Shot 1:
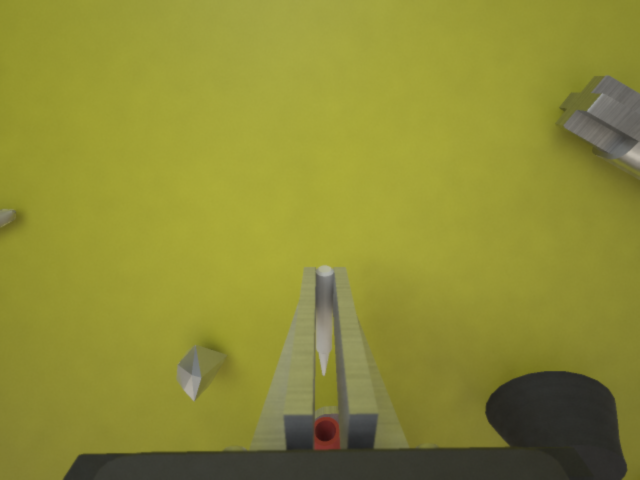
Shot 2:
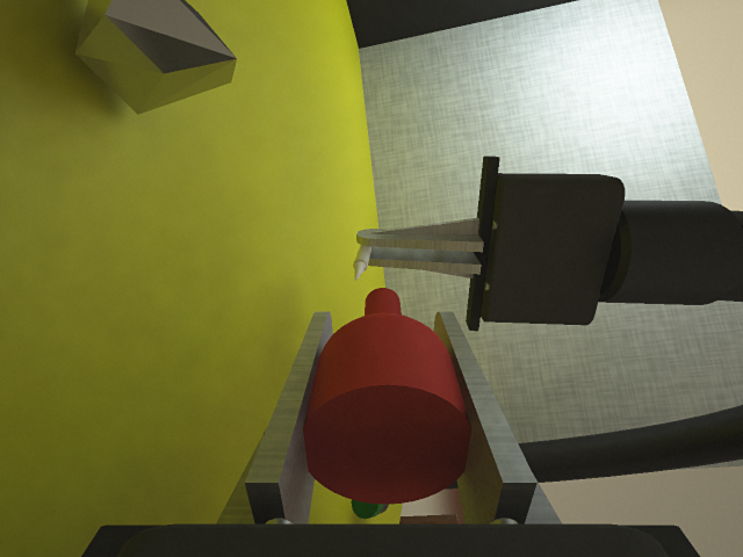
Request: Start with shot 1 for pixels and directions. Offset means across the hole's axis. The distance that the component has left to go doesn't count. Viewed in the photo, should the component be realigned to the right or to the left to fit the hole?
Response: Left

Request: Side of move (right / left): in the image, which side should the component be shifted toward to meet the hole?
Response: Left

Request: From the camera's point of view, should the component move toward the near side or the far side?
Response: Toward the near side.

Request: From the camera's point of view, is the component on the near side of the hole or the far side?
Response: The far side.

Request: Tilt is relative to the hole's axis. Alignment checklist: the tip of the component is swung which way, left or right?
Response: left

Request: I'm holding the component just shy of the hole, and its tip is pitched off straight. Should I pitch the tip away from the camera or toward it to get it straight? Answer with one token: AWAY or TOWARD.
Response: TOWARD

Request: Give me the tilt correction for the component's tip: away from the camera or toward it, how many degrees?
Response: Toward the camera, 4°
